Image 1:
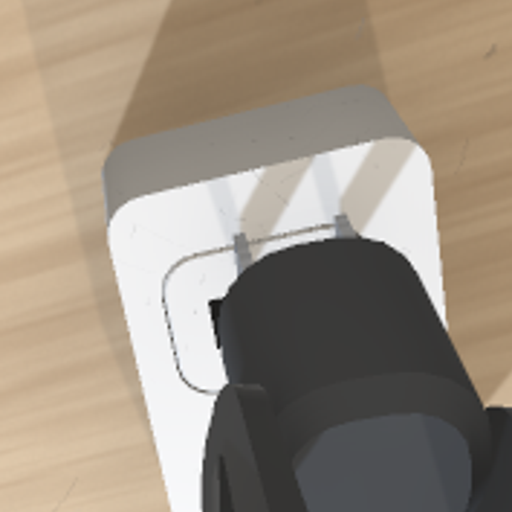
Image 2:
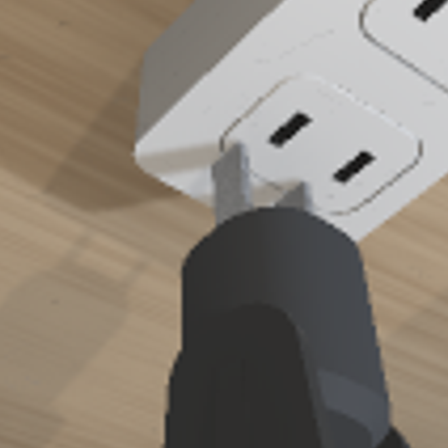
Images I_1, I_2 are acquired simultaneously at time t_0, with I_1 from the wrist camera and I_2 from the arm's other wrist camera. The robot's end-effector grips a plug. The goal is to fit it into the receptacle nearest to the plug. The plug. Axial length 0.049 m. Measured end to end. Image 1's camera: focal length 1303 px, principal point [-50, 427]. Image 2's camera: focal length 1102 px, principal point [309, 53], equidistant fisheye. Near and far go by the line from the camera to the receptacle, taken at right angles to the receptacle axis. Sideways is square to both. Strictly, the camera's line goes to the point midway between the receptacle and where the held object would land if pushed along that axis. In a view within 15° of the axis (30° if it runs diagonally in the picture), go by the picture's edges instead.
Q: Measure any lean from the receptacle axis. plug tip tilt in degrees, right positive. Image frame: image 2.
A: -3
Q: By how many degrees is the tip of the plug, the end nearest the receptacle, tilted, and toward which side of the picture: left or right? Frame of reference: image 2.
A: 3° to the left
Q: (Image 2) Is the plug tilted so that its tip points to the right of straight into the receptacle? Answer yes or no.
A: no
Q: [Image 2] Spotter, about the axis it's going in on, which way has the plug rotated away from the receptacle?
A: Clockwise
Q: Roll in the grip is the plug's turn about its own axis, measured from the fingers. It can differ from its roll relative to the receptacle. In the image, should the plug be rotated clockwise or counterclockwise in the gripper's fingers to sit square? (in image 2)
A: clockwise
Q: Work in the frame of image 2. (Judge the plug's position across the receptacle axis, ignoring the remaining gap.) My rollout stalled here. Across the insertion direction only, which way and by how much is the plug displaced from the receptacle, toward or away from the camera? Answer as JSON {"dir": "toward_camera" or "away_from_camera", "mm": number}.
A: {"dir": "away_from_camera", "mm": 4.2}
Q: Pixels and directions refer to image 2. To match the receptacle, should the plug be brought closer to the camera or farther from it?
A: Closer
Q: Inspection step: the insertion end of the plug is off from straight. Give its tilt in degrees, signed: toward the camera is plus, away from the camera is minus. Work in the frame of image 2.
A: -4°
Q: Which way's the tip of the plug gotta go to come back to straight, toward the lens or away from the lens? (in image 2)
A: Toward
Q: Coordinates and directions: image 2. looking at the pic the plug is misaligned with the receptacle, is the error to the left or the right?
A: to the left
